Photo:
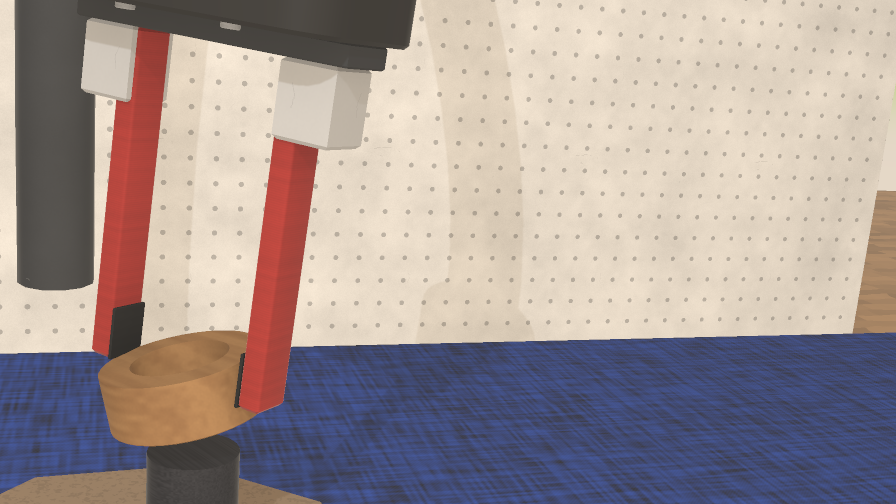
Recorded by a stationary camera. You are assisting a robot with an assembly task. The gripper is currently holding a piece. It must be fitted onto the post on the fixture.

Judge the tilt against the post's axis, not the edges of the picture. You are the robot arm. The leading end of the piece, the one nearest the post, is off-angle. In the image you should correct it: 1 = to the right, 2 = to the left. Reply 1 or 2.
2

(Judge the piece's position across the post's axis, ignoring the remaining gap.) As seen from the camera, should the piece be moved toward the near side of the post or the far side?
near

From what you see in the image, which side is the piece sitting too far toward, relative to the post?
The left

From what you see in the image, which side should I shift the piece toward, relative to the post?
The right
